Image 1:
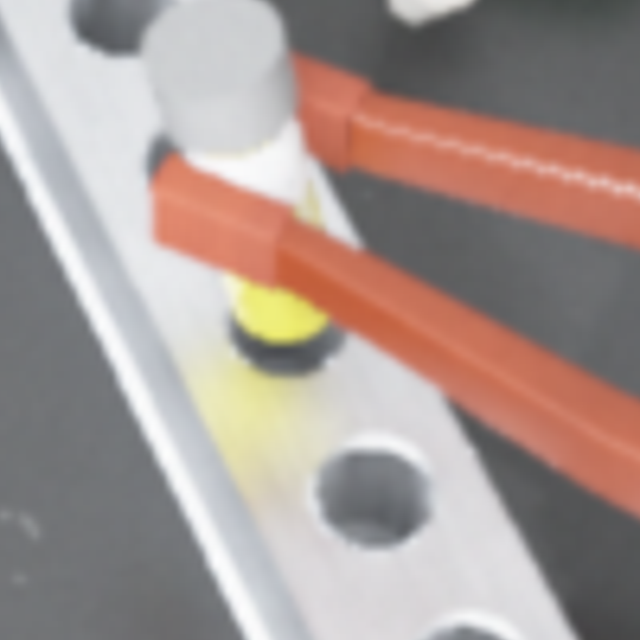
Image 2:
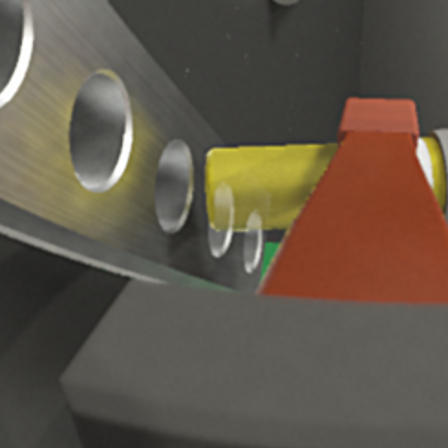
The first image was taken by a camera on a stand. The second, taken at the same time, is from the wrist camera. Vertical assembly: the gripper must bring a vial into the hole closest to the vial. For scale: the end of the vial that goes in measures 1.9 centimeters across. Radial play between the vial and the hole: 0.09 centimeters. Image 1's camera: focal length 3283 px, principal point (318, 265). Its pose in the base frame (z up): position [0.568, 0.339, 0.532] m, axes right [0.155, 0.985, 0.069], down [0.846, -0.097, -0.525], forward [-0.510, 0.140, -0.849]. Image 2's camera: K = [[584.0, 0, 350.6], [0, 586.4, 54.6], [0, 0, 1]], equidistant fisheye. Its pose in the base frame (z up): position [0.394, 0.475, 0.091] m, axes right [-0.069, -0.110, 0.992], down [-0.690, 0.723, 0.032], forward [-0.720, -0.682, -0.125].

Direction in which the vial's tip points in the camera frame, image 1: [0.17, 0.60, 0.78]
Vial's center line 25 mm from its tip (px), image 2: (318, 185)
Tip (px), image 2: (210, 190)
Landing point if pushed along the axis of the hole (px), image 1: (286, 324)
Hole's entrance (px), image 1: (285, 324)

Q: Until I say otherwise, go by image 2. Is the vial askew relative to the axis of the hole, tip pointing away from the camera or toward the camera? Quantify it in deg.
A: 13° toward

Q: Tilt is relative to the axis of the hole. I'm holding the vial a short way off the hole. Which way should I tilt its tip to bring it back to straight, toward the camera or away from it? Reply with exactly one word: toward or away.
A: away
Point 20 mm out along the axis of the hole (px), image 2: (255, 194)
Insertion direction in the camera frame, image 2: [-0.99, -0.03, 0.13]
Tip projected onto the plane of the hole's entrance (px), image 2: (175, 186)
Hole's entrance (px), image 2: (175, 186)
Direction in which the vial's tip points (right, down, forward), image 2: [-0.99, 0.03, -0.13]

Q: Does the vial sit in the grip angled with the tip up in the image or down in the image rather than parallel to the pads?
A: Down
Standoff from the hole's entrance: 9.1 mm

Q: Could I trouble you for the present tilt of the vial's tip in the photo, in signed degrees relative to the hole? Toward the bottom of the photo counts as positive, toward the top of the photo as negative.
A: +7°

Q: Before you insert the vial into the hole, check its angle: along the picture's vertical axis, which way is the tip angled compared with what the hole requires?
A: Down
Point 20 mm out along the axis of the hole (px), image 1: (292, 264)
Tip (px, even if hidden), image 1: (289, 298)
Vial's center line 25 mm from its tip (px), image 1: (262, 209)

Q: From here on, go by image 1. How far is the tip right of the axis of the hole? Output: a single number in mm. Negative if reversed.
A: +0.1
